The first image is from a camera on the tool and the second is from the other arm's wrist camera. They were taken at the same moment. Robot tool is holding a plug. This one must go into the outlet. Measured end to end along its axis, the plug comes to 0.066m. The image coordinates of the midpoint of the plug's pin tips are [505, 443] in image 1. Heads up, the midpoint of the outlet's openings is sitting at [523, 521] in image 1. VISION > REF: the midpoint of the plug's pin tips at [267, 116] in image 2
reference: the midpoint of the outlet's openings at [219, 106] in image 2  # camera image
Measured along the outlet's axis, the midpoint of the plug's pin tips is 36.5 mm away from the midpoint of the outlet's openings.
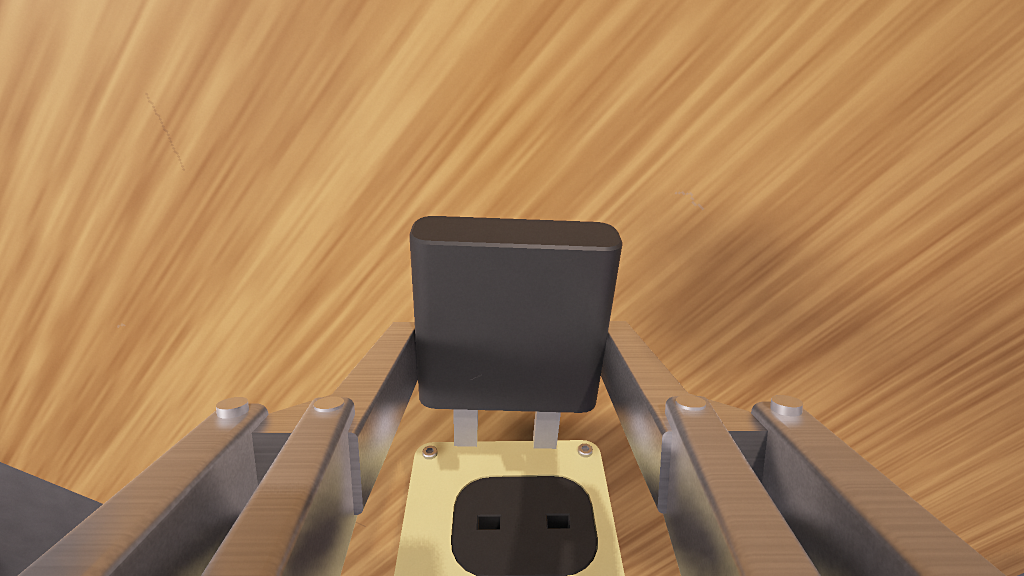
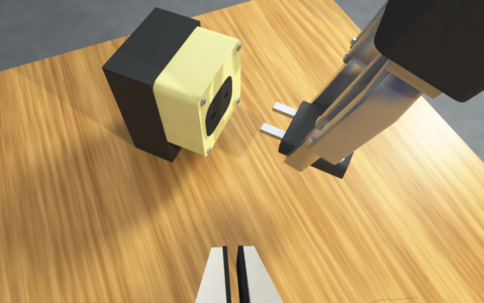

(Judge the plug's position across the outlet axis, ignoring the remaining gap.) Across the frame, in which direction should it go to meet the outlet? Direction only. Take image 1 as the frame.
right
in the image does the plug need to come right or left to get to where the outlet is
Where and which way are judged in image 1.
right
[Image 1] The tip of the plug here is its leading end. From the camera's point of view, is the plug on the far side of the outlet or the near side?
The near side
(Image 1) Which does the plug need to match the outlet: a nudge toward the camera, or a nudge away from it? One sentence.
It needs a nudge away from the camera.
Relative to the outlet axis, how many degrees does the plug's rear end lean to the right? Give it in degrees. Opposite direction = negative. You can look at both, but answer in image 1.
+2.5
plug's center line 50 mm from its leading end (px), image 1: [513, 292]
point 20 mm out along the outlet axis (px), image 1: [524, 479]
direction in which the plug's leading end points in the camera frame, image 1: [-0.04, 0.85, 0.52]
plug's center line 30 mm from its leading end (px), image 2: [305, 131]
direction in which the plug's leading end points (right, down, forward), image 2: [-0.89, -0.39, 0.23]
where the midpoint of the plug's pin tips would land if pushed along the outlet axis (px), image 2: [222, 100]
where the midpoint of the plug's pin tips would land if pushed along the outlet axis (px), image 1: [506, 524]
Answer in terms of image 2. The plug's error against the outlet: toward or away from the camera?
Away
